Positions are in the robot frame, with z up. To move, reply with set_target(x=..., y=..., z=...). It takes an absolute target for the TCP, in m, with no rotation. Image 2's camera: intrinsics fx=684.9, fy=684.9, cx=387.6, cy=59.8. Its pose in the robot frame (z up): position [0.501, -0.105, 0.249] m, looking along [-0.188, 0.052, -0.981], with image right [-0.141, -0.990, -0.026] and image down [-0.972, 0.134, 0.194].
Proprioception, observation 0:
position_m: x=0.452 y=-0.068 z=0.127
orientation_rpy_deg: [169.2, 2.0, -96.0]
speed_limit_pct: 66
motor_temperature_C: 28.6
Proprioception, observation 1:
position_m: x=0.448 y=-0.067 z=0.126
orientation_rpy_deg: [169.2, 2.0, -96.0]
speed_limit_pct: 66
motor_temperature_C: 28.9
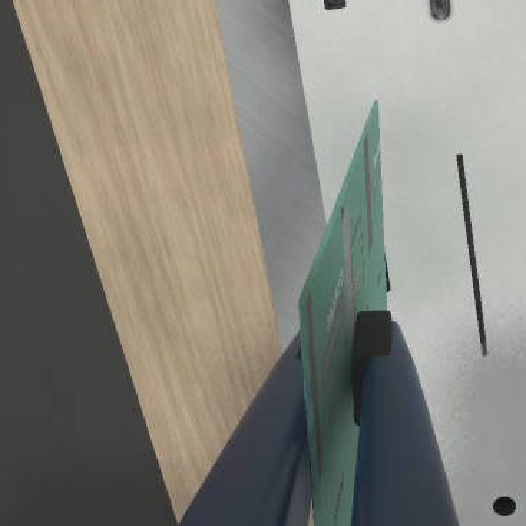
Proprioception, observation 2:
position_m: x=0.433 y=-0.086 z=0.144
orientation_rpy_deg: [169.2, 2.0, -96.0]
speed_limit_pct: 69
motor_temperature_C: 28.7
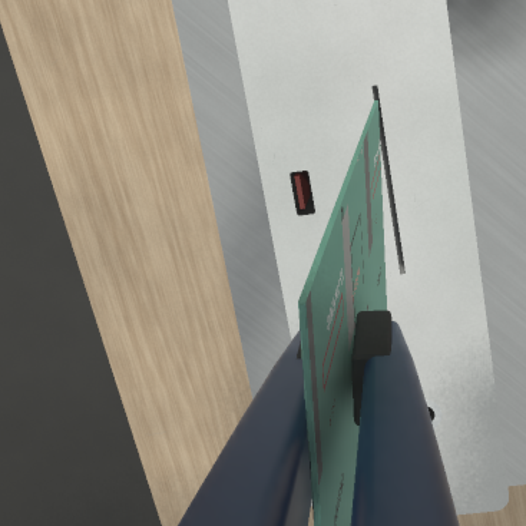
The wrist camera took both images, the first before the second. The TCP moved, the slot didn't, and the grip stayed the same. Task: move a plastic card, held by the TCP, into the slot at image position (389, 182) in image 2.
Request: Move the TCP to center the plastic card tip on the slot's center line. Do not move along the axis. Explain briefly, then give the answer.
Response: Now at x=0.433 y=-0.086 z=0.144
Move by x=-0.002 y=-0.001 z=0.000
x: 0.433 - 0.002 = 0.431
y: -0.086 - 0.001 = -0.087
z: 0.144 + 0.000 = 0.144
Final answer: set_target(x=0.431, y=-0.087, z=0.144)
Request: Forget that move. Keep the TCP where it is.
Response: set_target(x=0.433, y=-0.086, z=0.144)
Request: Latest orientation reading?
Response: [169.2, 2.0, -96.0]
